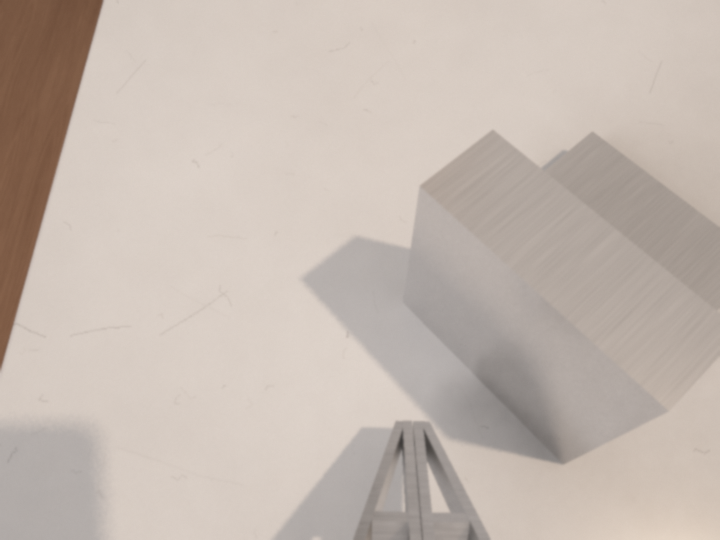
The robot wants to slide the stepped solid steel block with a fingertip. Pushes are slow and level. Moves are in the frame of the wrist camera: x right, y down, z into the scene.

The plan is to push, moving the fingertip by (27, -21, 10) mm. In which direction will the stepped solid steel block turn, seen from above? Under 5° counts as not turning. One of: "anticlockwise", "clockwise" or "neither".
neither

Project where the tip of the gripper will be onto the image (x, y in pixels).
(518, 333)
